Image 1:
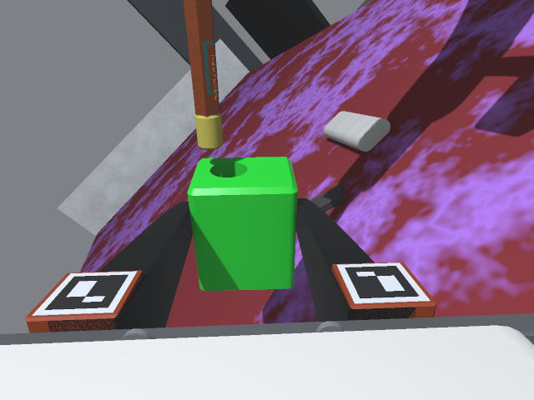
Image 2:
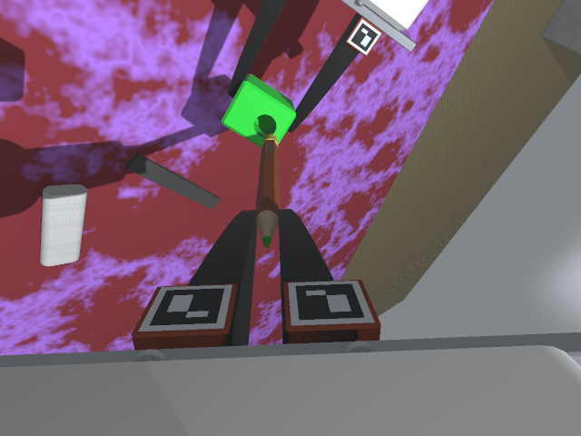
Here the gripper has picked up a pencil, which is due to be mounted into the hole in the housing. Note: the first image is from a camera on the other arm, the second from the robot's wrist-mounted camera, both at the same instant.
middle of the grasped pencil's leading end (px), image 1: [210, 146]
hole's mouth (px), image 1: [228, 169]
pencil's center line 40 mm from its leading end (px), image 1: [201, 44]
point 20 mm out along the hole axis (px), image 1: [225, 123]
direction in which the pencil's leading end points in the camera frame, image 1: [0.01, 0.87, 0.49]
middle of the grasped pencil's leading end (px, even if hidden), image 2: [270, 141]
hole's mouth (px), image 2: [265, 126]
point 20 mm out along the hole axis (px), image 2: [264, 132]
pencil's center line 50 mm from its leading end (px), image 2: [269, 163]
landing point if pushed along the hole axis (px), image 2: [270, 138]
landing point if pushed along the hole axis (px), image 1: [212, 164]
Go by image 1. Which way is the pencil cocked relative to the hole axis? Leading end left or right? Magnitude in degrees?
0°
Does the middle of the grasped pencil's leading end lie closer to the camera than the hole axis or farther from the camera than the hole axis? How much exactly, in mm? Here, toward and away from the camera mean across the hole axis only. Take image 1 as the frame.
farther, 6.2 mm
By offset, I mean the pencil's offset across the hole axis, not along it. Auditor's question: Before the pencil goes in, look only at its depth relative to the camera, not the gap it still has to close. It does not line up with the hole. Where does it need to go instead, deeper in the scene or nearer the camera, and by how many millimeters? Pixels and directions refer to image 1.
Nearer the camera, 6.2 mm
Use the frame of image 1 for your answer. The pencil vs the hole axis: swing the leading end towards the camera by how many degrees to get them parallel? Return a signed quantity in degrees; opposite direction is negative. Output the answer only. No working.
0
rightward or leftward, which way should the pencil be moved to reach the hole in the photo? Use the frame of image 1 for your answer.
rightward
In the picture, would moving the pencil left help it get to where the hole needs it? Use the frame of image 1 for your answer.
No
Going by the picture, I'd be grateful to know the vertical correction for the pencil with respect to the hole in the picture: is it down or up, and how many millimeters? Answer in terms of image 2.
Up, 8.6 mm
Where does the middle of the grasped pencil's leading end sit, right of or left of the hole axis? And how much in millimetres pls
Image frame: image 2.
right, 3.4 mm
